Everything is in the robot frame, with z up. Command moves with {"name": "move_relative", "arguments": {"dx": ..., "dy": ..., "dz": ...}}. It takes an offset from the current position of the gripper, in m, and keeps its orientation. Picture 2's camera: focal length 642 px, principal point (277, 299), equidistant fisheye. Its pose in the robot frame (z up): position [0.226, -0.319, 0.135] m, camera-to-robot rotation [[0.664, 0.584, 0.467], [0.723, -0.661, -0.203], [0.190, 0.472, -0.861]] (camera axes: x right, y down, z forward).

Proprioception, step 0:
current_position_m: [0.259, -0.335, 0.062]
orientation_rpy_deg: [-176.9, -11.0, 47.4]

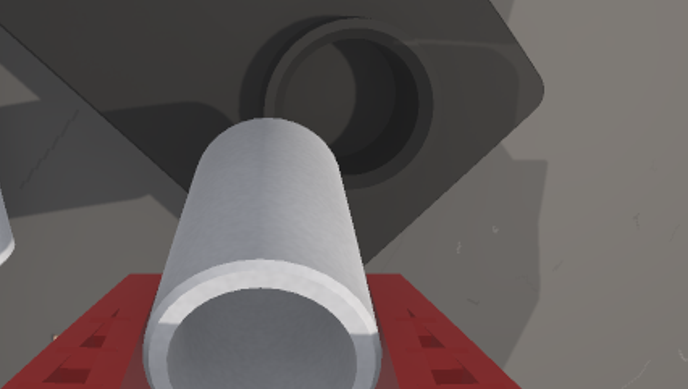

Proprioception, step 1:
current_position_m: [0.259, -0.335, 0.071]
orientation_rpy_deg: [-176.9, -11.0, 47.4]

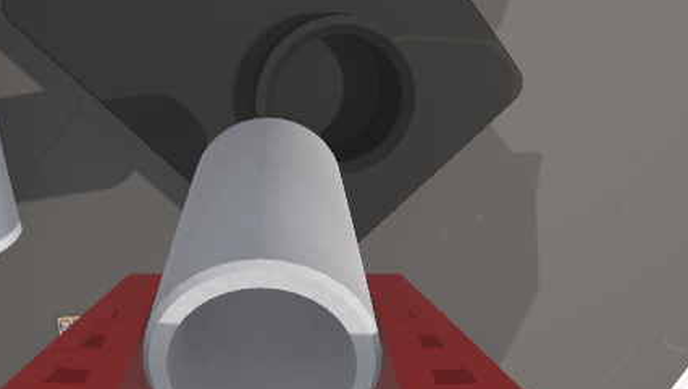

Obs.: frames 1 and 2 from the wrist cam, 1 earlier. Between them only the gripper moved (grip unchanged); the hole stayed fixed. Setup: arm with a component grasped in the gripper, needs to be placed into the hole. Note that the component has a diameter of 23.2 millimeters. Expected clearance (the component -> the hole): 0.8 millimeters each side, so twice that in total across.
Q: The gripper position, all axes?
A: [0.259, -0.335, 0.071]
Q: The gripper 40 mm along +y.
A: {"name": "move_relative", "arguments": {"dx": 0.000, "dy": 0.040, "dz": 0.000}}
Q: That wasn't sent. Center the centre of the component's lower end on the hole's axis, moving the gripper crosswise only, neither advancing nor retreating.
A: {"name": "move_relative", "arguments": {"dx": 0.004, "dy": 0.019, "dz": 0.000}}
